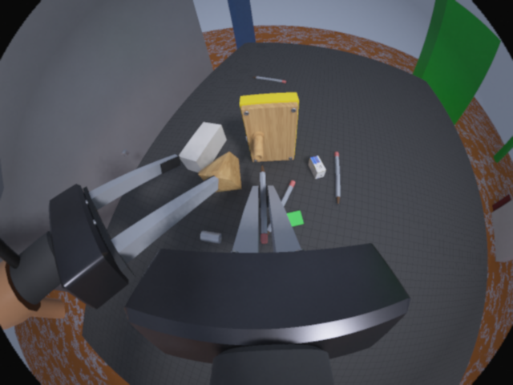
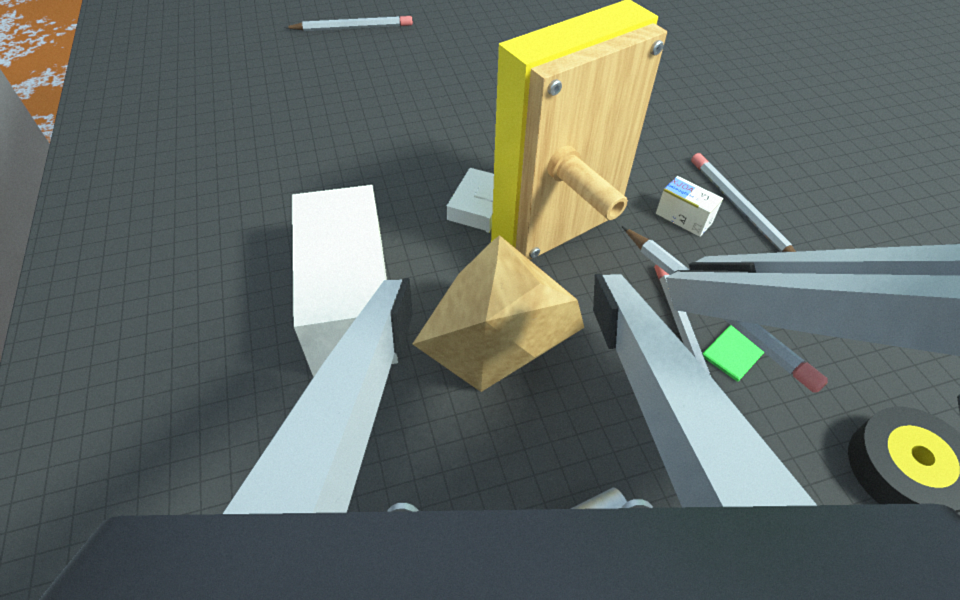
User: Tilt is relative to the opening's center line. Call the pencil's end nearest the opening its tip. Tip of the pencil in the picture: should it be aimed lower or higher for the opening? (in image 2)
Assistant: higher

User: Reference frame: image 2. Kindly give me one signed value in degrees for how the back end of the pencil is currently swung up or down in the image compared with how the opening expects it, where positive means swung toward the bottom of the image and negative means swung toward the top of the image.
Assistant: -2°

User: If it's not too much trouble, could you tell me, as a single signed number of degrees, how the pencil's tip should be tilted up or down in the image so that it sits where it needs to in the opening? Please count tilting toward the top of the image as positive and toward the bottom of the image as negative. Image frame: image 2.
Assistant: +2°

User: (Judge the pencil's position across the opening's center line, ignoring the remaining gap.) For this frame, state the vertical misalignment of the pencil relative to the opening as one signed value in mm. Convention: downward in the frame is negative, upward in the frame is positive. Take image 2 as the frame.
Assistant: -4.3 mm

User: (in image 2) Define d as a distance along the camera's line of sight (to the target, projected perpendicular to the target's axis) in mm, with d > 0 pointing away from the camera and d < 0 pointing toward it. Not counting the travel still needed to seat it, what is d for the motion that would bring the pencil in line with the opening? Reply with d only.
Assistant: -10.5

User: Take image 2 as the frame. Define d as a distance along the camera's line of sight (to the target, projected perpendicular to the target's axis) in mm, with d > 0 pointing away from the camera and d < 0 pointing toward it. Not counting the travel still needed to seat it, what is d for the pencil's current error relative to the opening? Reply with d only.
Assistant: 10.5

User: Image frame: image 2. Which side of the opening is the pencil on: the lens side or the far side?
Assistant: the far side
